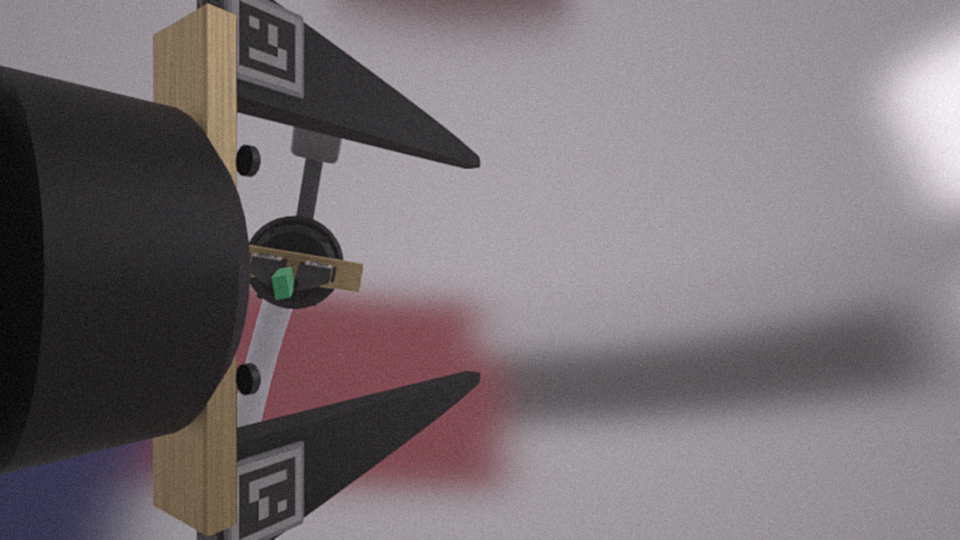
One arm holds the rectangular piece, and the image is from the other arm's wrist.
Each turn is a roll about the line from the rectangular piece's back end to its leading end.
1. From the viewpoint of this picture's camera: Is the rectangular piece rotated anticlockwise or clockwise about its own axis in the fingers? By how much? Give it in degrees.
Anticlockwise, 19°
